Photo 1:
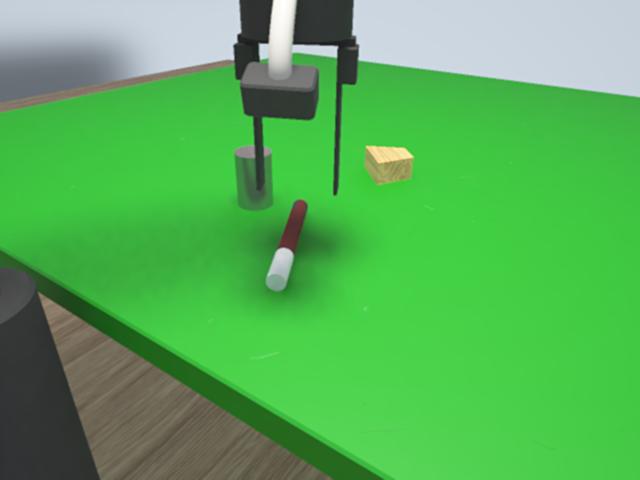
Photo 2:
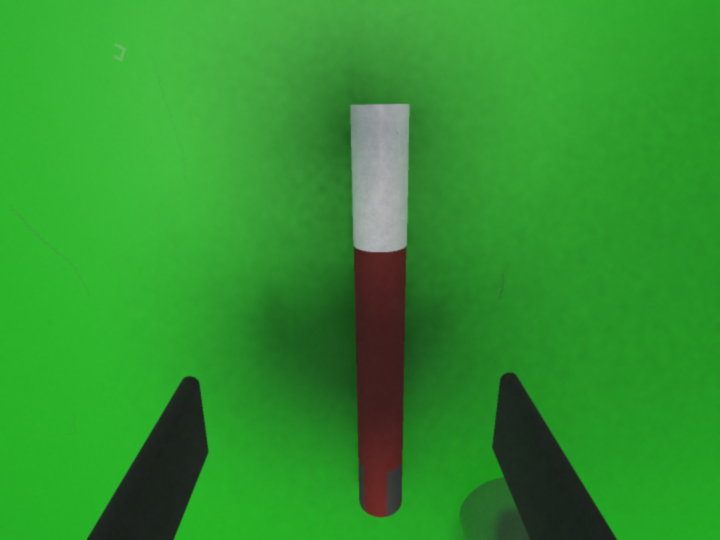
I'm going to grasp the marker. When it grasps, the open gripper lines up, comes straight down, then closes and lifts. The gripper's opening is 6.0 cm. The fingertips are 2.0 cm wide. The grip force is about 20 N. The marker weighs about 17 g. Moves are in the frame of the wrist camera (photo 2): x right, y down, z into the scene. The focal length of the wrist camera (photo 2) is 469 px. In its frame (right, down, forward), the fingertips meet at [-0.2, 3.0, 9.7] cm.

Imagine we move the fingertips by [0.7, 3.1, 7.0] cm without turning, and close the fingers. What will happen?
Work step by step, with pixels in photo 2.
Open fingertips: [290, 440] and [458, 438]
Their height above the table: 0.8 cm
Way in: clear.
The fingers overlap it by 0.8 cm from their tips.
Width at the pads: 1.5 cm
Once gripped, the pads press on it about 5° from head-on.
Weight: about 17 g
Center of mass: [380, 331], 4.3 cm horizontally from the middle of where it's gripped
The pads can hold that.
Answer: It's held firmly, and lifts cleanly.

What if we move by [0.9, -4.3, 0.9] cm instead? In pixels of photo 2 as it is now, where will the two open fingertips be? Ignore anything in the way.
[256, 214] and [520, 213]
